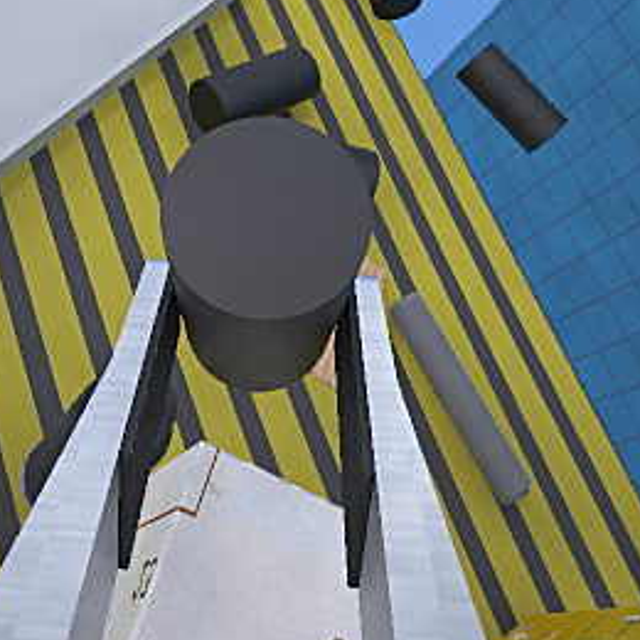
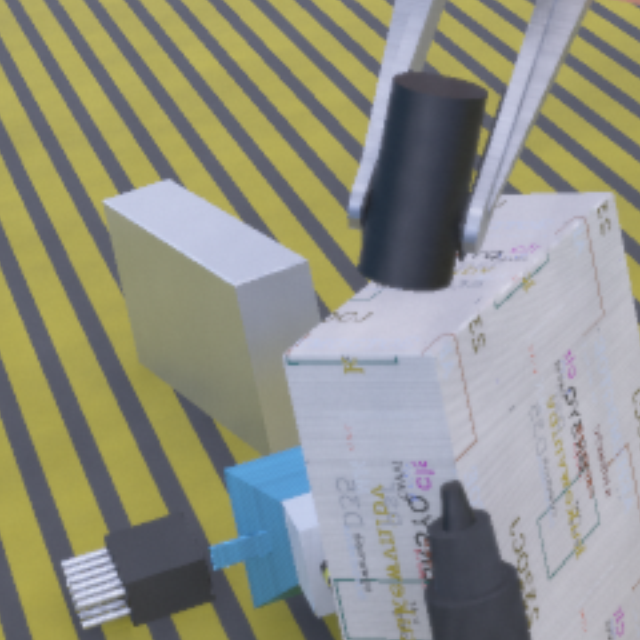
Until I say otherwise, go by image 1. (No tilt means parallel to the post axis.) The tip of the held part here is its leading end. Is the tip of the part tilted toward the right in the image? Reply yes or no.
yes
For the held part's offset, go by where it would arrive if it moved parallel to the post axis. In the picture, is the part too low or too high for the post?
It's too low in the picture.
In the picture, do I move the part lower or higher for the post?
Move it higher in the picture.
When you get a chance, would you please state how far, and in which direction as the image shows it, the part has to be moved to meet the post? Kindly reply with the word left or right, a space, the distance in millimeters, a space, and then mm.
left 1.0 mm
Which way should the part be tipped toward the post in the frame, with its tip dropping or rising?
dropping
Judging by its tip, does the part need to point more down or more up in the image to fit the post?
down
